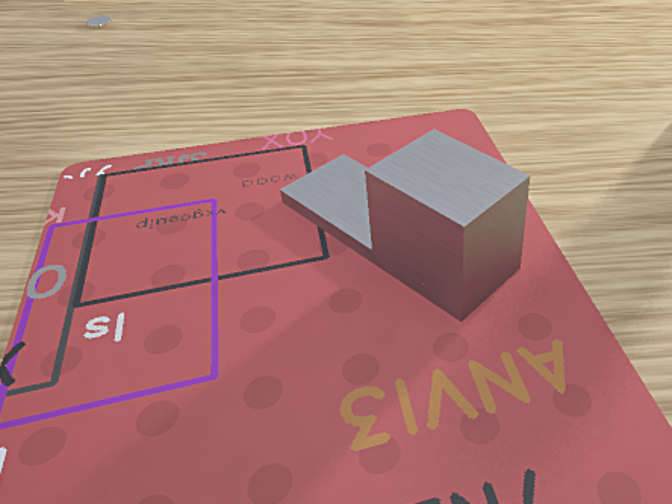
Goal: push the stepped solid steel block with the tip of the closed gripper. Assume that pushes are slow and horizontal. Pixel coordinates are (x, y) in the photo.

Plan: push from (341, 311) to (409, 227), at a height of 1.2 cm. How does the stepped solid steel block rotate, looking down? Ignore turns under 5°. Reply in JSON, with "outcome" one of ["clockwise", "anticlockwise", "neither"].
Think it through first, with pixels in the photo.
In the photo, it goes mostly up.
The center of mass is at (430, 218). Projected to the push's height, it's at (430, 240).
The push's line passes left of the center of mass.
Pushing up, left of the center of mass, turns it clockwise.
Answer: {"outcome": "clockwise"}
